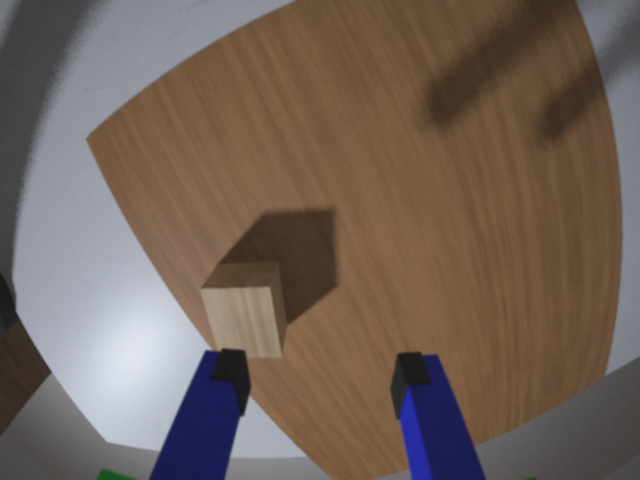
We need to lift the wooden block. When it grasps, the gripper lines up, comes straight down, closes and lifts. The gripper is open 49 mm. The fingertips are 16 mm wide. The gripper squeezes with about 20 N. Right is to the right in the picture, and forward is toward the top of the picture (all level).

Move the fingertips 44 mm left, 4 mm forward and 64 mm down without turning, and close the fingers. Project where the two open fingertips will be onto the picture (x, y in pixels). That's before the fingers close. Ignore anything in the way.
(193, 273) and (284, 276)

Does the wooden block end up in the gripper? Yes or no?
Yes

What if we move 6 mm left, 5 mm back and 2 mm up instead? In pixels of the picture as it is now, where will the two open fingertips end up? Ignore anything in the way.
(232, 382) and (373, 387)

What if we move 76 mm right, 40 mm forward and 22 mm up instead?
(534, 302) and (638, 290)

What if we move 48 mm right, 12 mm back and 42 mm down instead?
(372, 327) and (468, 324)

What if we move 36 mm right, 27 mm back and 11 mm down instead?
(348, 398) and (459, 391)
